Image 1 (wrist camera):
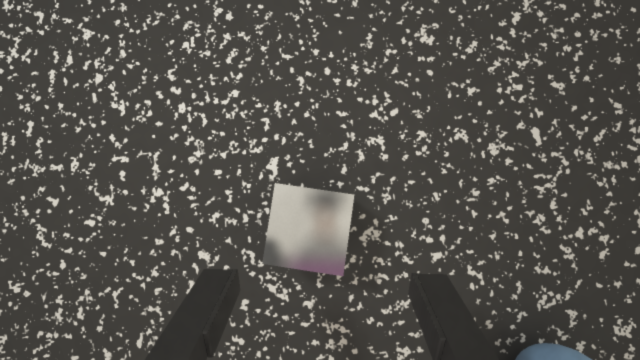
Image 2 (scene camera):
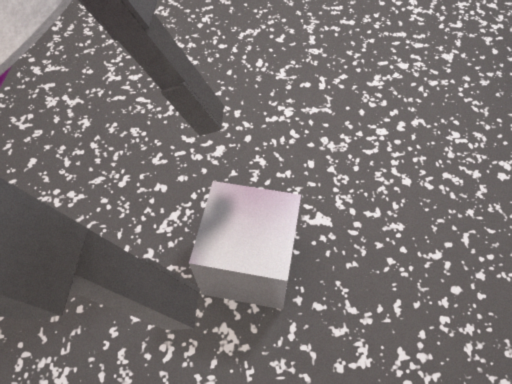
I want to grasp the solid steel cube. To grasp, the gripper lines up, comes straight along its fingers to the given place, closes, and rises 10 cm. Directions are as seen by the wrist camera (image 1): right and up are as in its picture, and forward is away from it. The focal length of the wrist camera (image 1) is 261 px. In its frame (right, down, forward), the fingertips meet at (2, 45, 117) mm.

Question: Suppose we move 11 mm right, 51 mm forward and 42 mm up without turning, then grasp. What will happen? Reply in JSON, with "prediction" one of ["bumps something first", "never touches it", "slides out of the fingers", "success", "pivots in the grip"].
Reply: {"prediction": "bumps something first"}
